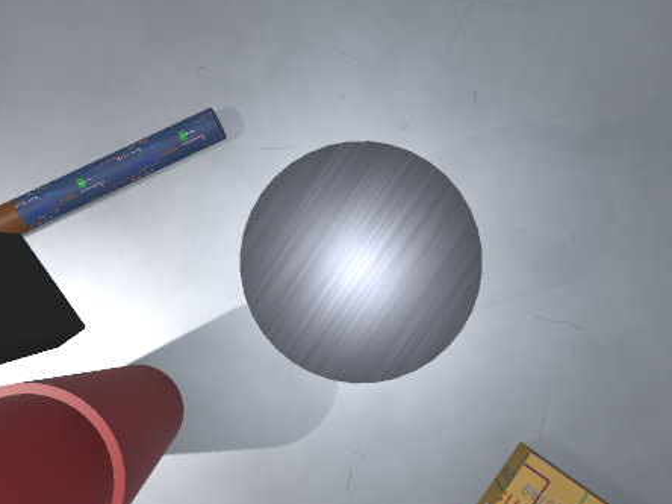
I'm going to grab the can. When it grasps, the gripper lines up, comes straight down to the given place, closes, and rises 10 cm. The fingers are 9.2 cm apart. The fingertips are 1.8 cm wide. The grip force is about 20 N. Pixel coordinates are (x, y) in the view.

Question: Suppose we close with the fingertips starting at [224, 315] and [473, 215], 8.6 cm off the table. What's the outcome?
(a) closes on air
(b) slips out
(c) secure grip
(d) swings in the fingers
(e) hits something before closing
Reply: c
